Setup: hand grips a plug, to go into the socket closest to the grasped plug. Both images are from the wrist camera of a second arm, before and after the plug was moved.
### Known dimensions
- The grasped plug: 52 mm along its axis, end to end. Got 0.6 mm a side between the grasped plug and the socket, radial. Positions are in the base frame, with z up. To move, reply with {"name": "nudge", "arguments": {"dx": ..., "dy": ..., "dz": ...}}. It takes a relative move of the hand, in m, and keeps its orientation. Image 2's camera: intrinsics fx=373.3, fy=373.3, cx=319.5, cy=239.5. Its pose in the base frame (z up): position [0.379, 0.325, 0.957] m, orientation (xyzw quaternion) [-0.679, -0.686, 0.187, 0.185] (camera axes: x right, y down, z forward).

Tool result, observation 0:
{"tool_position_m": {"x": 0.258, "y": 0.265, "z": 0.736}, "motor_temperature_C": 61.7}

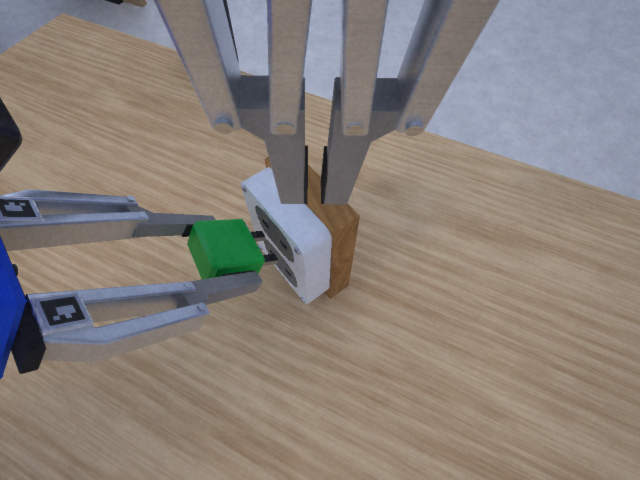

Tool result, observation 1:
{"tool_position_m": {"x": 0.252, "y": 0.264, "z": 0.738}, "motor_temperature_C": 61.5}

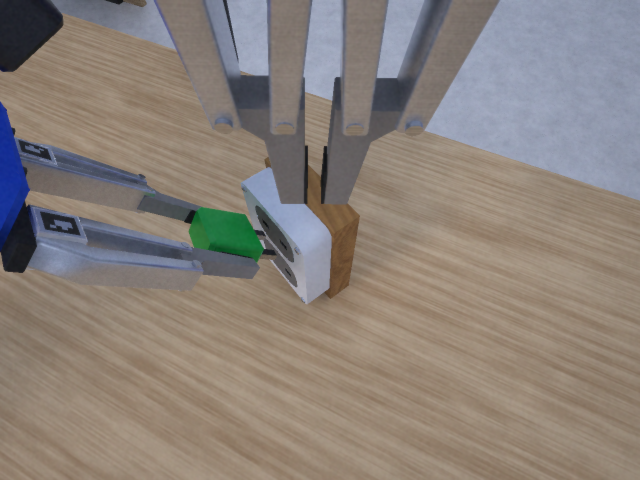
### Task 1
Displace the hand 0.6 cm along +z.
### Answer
{"name": "nudge", "arguments": {"dx": 0.000, "dy": 0.000, "dz": 0.006}}
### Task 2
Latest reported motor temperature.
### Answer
61.5 C
